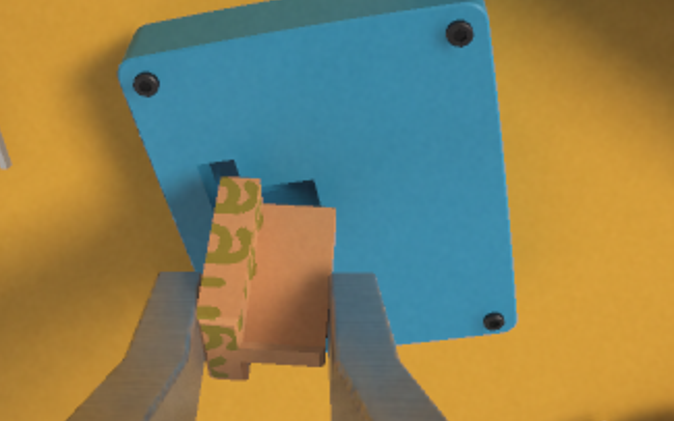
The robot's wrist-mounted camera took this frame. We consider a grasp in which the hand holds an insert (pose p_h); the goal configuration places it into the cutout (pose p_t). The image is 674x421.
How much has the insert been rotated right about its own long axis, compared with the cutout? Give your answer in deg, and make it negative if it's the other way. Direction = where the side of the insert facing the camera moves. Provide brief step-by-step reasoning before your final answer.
Across its leading end, its midline runs from (230, 209) to (331, 215)
Matched to the cutout, that would run from (232, 216) to (330, 208)
So it's rolled about 12° right
Answer: +12
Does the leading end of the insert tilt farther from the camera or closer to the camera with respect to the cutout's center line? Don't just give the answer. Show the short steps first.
If it were straight, the insert would be seen about 40° from end-on
It's seen about 52° from end-on
Its rear end leans 52 - 40 = 12° farther from the camera, so its leading end points closer to the camera
Answer: closer
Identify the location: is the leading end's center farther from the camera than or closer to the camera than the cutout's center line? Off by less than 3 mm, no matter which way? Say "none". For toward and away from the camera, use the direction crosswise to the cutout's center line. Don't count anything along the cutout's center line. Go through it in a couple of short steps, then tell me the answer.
Leading end at (280, 212), cutout at (264, 200)
Gap along the axis ≈ 3.7 mm
Pushed straight in, it lands at (282, 200)
Its miss has a component of 2.4 px closer to the camera
Scale that way ≈ 3.79 px/mm
Offset = 2.4 / 3.79 = 0.6 mm
Answer: none
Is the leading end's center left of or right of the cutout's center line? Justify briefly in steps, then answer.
Leading end at (280, 212), cutout at (264, 200)
Gap along the axis ≈ 3.7 mm
Pushed straight in, it lands at (282, 200)
Its miss has a component of 18.3 px right
Scale that way ≈ 4.92 px/mm
Offset = 18.3 / 4.92 = 3.7 mm
Answer: right
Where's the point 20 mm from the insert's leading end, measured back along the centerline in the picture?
(270, 296)
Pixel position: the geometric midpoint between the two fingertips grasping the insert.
(266, 310)
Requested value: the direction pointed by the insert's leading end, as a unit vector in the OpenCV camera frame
[0.08, -0.78, 0.62]
